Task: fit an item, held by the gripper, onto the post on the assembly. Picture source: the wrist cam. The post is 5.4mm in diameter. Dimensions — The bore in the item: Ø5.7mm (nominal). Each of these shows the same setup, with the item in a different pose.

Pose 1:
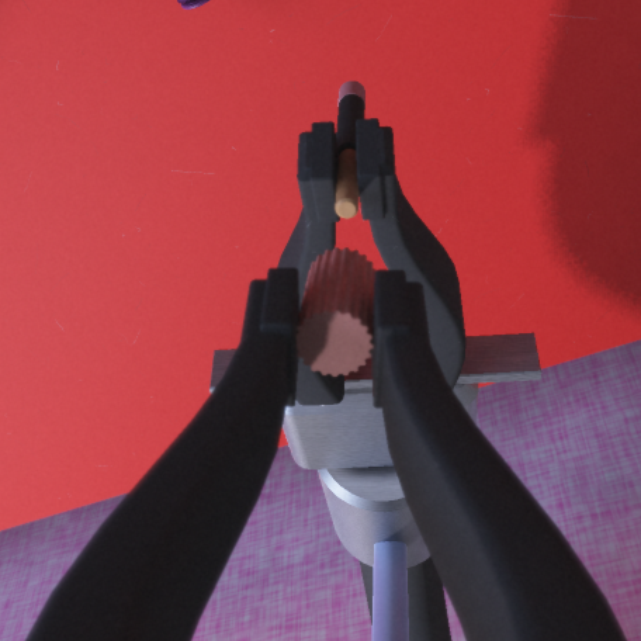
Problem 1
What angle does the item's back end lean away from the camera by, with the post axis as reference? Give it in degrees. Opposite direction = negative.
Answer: -5.0

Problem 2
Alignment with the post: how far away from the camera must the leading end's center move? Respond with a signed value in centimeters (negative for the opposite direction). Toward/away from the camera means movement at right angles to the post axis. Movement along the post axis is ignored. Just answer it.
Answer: -0.30

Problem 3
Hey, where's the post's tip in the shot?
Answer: [346, 209]

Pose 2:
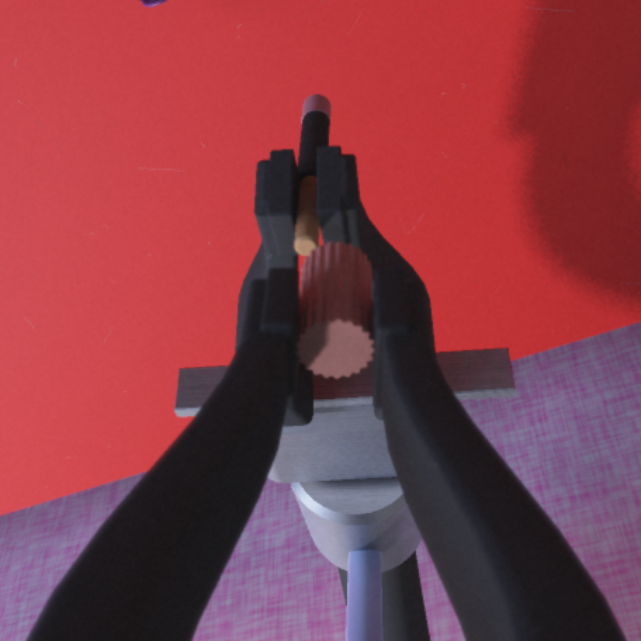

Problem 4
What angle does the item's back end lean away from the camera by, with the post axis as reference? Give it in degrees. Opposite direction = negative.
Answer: 0.0

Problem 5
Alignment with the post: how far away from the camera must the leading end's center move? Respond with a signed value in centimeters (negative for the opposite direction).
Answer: 0.18

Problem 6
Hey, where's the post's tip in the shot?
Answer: [306, 247]

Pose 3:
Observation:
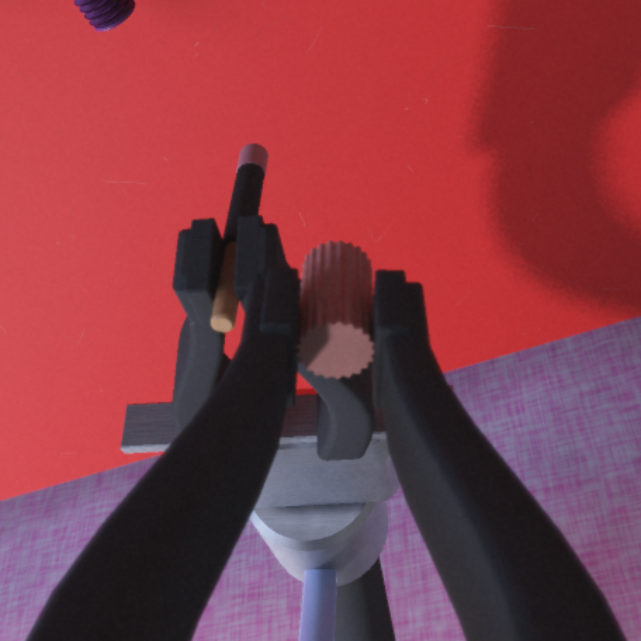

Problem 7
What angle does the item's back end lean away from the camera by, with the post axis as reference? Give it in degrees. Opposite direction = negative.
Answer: -0.1

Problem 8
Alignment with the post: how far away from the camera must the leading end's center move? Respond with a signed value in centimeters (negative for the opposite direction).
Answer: 1.95

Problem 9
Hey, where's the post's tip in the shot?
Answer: [222, 325]

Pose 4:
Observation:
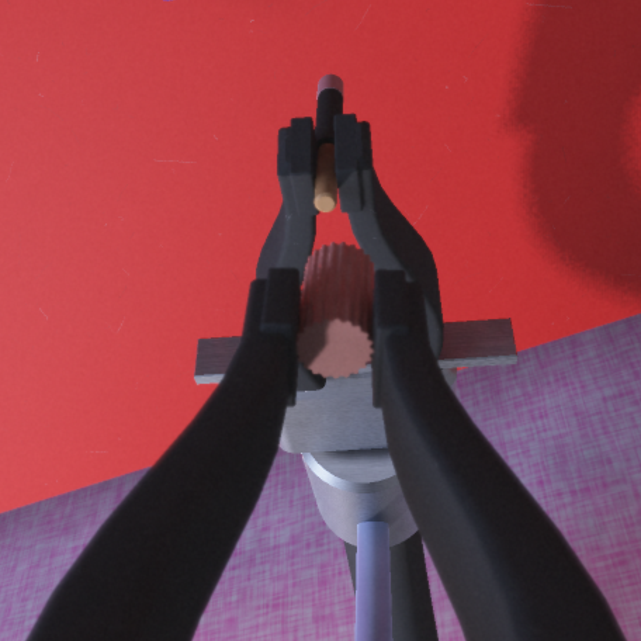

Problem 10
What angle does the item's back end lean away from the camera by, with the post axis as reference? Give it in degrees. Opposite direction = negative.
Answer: 1.0

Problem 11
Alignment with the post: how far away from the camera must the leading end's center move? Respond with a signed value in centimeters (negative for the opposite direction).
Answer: 0.09

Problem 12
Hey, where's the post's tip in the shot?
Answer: [325, 203]

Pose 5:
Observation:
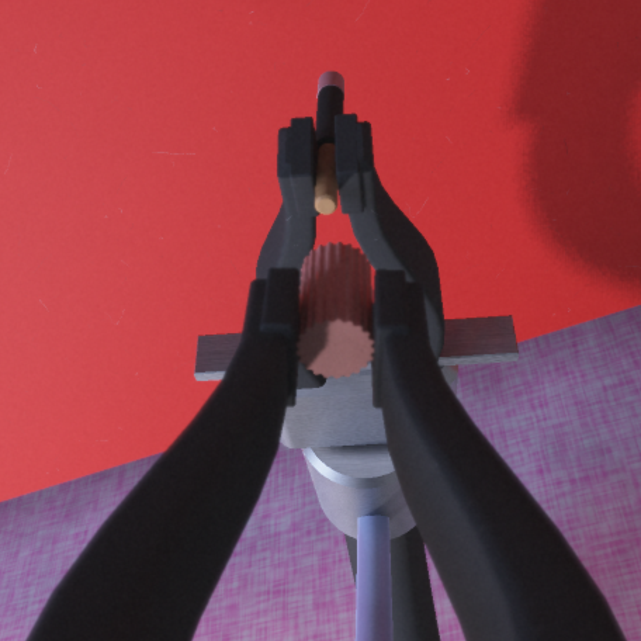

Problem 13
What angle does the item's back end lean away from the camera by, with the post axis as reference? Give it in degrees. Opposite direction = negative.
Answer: 0.0

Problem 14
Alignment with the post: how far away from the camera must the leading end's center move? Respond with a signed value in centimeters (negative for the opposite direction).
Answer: 0.08

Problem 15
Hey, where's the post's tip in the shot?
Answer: [326, 206]

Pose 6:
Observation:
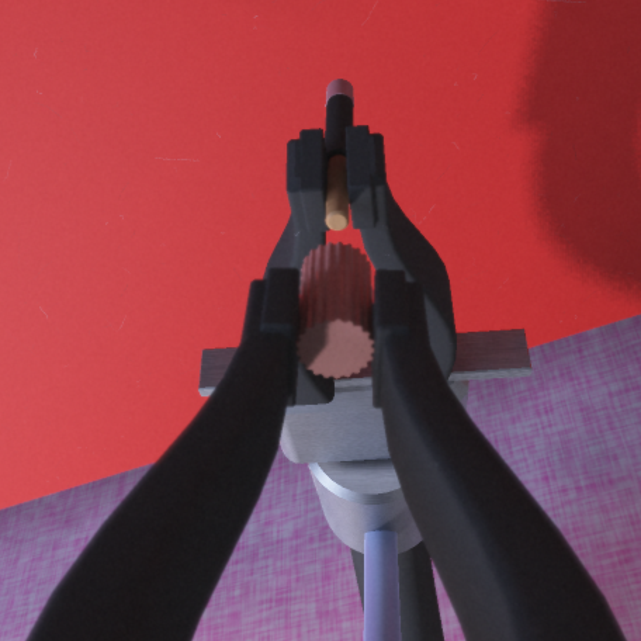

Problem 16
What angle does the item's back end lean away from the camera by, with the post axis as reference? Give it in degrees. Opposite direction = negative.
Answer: 0.0

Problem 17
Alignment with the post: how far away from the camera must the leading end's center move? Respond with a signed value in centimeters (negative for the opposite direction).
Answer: 0.00

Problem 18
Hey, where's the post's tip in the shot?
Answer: [337, 222]

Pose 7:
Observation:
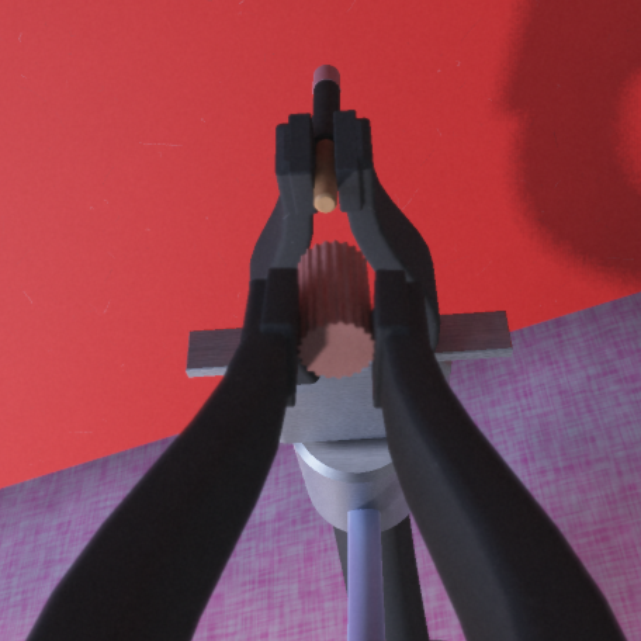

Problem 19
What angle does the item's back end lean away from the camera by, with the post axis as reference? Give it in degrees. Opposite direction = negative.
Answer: 1.5

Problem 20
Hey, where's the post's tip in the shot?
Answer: [325, 204]

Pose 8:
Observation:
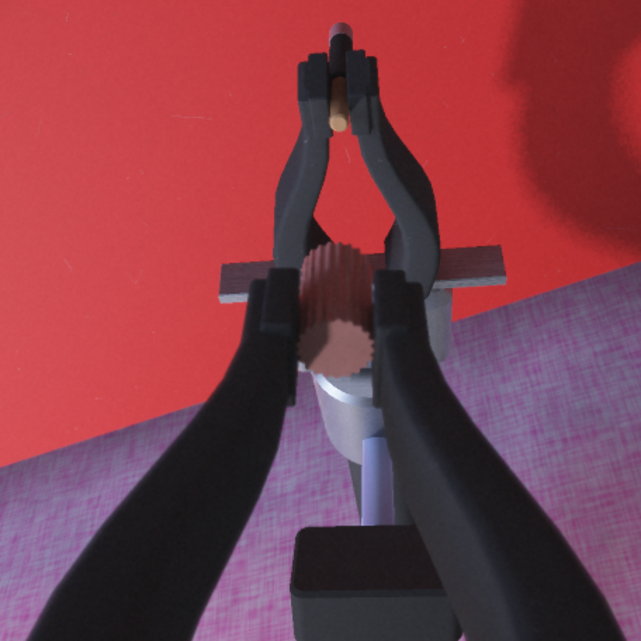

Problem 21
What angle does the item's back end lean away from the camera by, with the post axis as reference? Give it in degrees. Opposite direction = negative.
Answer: 0.0

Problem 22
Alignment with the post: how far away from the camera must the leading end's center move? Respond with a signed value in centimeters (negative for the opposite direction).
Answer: 0.00

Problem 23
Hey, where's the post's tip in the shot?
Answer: [339, 123]
